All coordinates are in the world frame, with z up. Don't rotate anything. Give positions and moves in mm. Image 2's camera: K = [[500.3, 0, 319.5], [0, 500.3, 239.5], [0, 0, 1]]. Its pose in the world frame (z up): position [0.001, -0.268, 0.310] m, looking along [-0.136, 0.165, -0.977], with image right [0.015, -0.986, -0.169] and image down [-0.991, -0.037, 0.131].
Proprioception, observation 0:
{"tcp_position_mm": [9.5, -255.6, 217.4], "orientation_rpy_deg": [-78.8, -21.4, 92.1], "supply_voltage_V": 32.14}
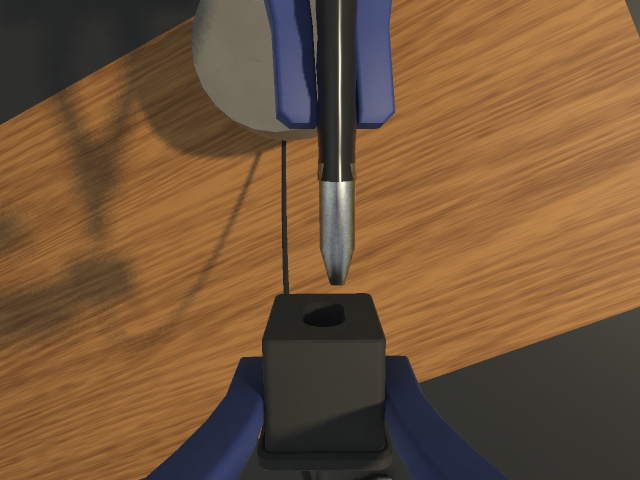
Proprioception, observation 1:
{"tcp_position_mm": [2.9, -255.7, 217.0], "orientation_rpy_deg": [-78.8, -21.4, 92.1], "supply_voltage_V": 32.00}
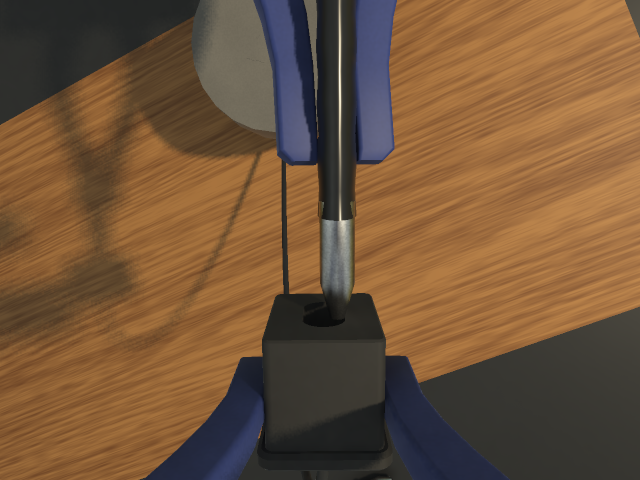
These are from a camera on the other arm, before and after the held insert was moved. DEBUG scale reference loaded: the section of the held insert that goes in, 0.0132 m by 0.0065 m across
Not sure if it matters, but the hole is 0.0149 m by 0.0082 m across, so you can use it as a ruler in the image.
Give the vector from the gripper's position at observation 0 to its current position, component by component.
[-6.6, -0.1, -0.4]

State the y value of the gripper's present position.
-255.7
